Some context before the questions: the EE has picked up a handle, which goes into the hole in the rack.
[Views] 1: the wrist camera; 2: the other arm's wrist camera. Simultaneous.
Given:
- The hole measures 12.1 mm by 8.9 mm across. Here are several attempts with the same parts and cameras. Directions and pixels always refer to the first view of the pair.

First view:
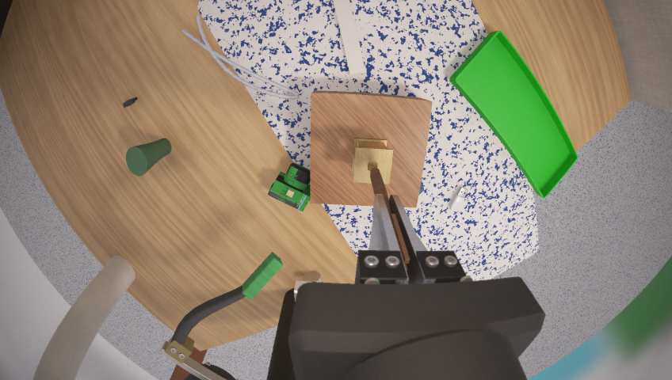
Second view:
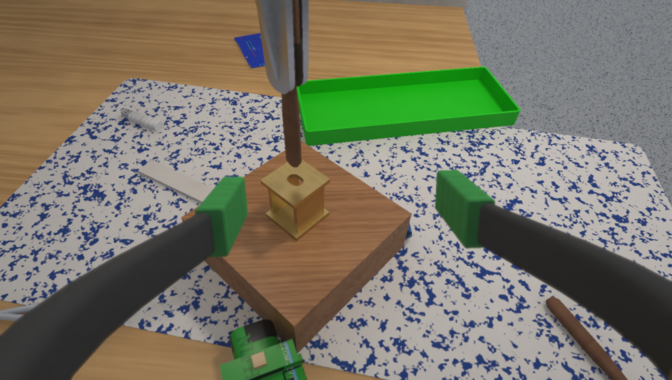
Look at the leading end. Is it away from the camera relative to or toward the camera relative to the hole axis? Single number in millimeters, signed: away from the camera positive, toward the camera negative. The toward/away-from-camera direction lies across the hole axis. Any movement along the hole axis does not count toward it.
0
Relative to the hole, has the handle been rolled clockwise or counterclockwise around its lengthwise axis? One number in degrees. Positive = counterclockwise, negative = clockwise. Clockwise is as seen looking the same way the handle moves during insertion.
0.0
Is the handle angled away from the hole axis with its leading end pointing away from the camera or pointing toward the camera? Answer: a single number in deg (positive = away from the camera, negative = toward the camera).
0.0
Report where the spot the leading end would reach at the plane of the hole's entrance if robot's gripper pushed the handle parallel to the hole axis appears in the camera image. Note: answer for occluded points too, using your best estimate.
[372, 166]

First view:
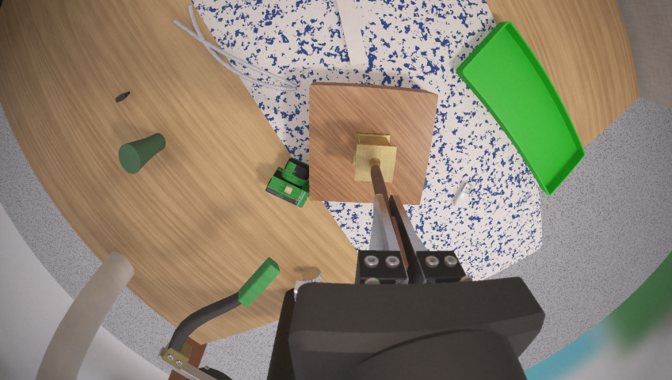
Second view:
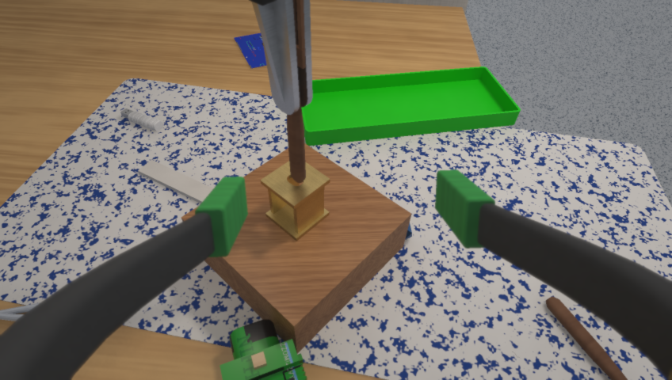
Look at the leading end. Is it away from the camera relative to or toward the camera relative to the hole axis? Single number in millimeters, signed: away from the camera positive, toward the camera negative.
3
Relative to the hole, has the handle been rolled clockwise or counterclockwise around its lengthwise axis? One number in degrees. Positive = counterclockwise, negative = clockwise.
0.0
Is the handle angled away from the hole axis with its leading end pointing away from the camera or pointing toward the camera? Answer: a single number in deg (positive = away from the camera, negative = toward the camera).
0.0
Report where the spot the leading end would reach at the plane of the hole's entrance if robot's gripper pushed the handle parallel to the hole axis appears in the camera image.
[374, 167]
